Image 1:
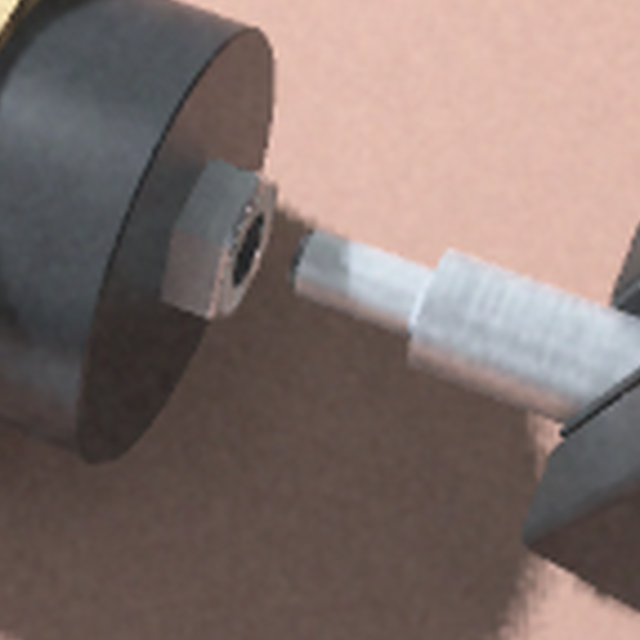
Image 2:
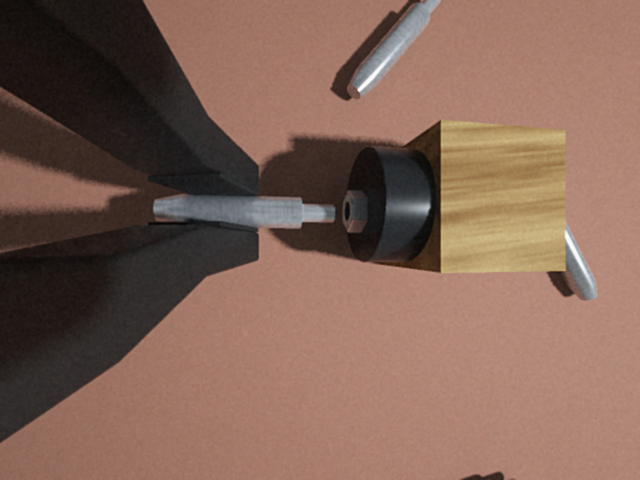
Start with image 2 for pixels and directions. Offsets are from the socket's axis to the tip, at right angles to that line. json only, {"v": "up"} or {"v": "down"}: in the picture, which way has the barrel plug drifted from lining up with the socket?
{"v": "down"}
